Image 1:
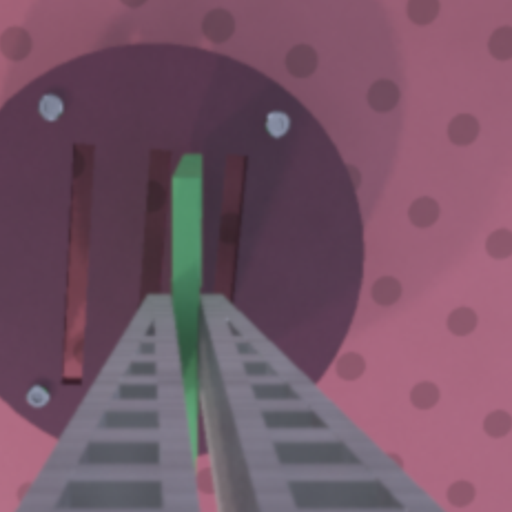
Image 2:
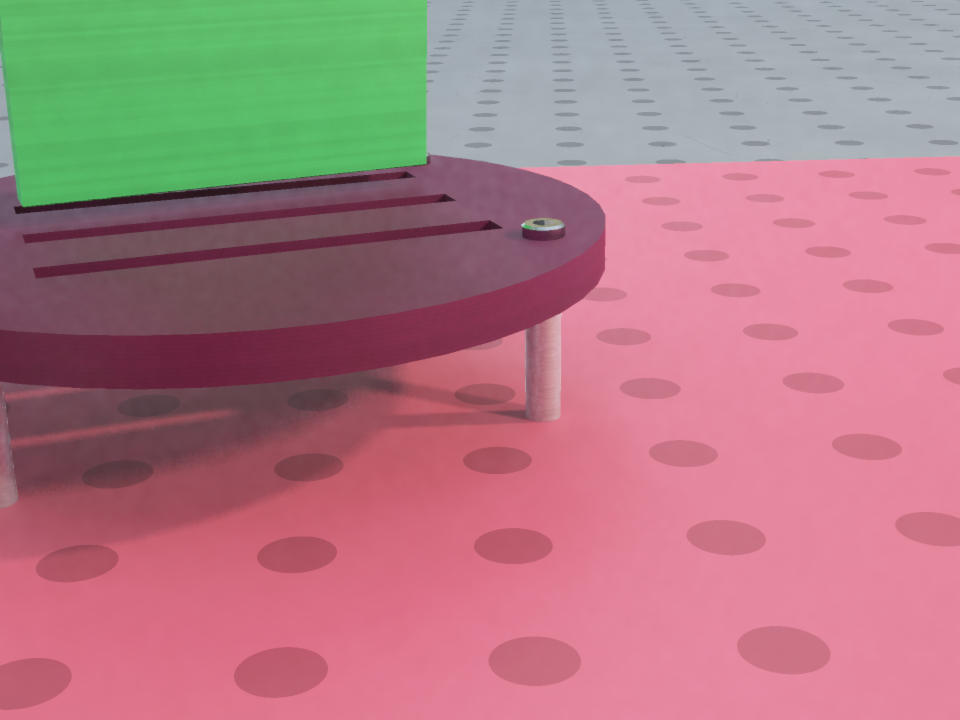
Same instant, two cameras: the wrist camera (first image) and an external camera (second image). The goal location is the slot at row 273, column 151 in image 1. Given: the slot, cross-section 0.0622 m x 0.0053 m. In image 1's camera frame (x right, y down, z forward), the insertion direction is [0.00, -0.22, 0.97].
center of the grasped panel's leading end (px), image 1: (191, 279)
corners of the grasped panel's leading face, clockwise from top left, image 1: (183, 154), (202, 154), (198, 395), (181, 395)
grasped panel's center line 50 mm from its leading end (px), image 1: (186, 334)
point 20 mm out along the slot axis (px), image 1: (152, 291)
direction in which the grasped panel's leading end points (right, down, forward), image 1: [0.08, -0.22, 0.97]
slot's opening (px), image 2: (248, 217)
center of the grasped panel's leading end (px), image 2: (232, 181)
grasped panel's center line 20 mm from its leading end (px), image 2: (225, 46)
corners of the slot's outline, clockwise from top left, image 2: (22, 234), (444, 193), (456, 200), (24, 243)
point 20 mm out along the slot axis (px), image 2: (238, 76)
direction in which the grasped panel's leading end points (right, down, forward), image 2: [-0.02, 0.92, 0.40]
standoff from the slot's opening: 3.3 mm
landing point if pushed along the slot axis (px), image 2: (233, 203)
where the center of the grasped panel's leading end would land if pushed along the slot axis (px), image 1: (190, 276)

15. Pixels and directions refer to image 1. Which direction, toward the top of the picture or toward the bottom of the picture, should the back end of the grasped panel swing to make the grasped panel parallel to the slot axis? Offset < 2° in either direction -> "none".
none

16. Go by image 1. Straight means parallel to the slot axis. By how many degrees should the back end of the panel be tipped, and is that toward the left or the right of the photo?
5°, toward the right.

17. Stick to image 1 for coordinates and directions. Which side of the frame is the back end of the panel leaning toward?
Left

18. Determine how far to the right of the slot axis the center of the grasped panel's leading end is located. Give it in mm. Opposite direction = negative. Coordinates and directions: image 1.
+9.9

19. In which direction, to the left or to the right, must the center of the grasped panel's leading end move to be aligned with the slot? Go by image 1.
left

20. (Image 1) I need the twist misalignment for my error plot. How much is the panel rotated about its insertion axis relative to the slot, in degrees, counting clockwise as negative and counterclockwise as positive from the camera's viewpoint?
4°

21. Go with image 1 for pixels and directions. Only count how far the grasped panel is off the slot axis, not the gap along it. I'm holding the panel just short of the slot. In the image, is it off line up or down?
down
